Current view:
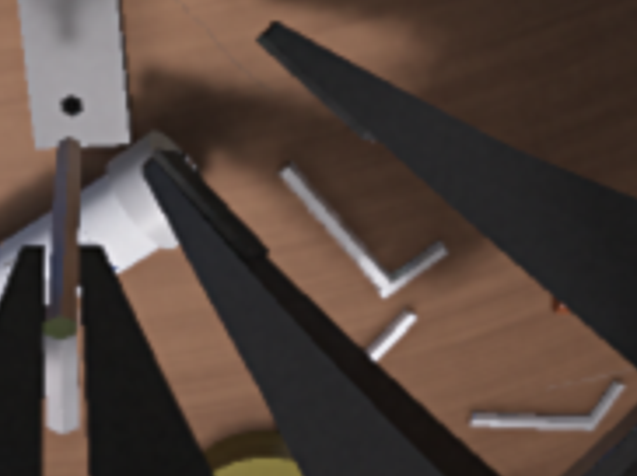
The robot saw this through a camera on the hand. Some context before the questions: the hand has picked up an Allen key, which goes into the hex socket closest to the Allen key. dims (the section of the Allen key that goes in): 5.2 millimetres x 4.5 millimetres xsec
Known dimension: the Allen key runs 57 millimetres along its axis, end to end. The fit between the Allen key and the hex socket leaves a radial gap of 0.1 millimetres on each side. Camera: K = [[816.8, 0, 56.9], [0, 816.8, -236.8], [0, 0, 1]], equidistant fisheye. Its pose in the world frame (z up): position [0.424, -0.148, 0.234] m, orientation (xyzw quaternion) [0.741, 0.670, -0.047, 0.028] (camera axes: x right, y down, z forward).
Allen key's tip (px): [69, 146]
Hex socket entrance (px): [71, 106]
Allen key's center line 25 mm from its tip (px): [66, 221]
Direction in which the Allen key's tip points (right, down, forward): [0.03, -0.08, 1.00]
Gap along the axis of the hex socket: 28.2 mm
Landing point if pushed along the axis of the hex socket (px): [80, 93]
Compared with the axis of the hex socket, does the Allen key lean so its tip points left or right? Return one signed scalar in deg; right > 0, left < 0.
-5
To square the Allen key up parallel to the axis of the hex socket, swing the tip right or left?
Right
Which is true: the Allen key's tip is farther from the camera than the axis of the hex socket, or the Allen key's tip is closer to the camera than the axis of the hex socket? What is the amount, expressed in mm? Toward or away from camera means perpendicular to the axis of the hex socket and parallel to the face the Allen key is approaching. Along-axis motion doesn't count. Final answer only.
3.4 mm closer
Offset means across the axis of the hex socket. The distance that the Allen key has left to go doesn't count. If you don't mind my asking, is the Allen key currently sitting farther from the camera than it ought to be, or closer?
closer
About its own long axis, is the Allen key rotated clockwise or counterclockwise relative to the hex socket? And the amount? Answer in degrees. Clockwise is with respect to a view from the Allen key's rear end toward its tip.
Can't tell exactly from this view: probably between 34° clockwise and 7° counterclockwise. I'd look again from closer, or from another side.
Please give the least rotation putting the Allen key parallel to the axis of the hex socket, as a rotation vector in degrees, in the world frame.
[4, -6, 0]
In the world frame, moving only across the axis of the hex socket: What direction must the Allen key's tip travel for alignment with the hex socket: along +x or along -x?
+x
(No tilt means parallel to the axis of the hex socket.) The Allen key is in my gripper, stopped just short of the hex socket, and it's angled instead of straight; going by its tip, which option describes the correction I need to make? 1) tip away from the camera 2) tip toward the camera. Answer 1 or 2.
1
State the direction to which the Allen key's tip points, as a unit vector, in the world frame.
[-0.11, -0.06, -0.99]
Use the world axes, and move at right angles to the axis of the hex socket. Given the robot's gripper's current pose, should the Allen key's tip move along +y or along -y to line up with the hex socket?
-y
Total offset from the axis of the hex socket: 3.7 mm
